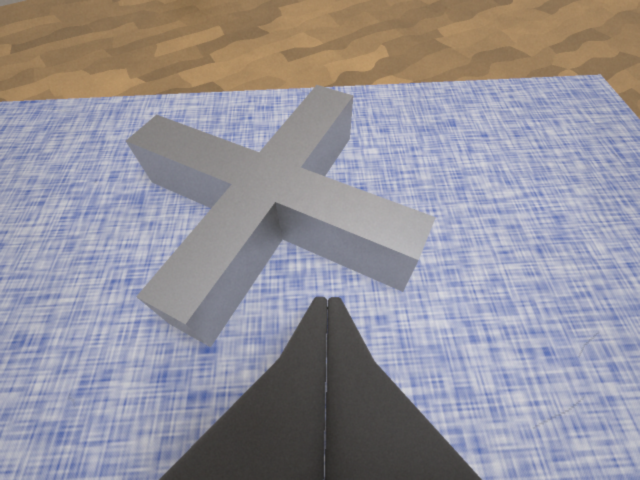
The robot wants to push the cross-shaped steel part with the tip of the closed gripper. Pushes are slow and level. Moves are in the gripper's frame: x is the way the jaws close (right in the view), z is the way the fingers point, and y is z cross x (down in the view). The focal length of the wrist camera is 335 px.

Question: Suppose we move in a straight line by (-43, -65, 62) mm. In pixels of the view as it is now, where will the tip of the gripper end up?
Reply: (258, 160)

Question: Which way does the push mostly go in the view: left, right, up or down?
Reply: up

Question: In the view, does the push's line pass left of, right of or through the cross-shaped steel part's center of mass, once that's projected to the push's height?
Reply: Through it

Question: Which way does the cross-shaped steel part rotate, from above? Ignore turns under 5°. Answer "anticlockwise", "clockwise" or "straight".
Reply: straight
